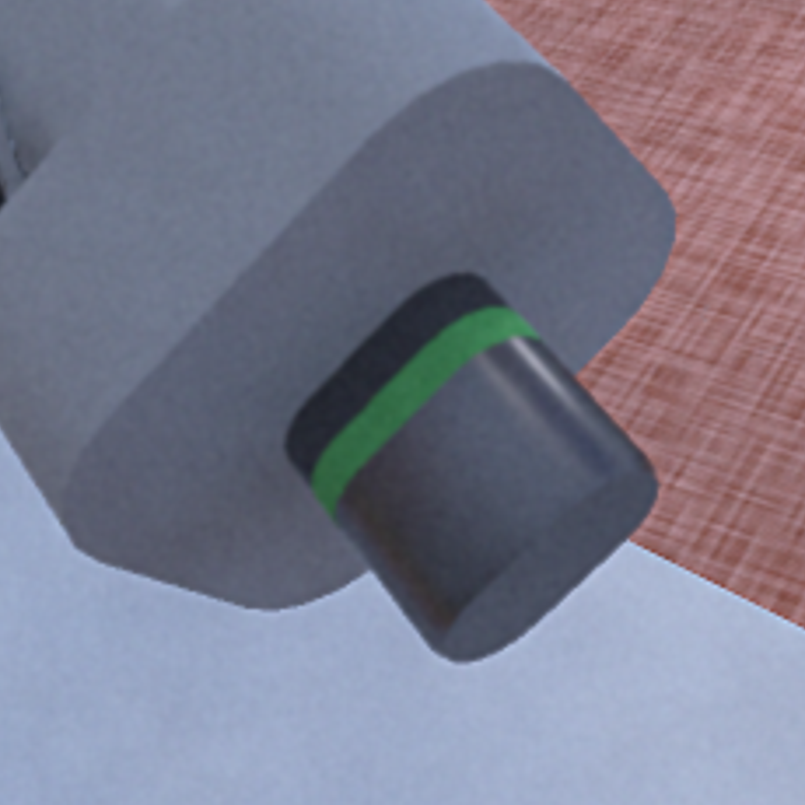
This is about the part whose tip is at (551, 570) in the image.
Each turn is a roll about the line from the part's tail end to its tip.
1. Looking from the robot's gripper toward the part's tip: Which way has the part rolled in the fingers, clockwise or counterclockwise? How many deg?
Clockwise, 29.2 degrees
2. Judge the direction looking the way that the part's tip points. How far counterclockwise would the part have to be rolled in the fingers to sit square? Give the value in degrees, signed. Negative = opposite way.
29.2
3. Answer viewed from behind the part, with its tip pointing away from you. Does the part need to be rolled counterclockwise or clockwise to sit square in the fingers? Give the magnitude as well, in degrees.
Counterclockwise, 29.2 degrees
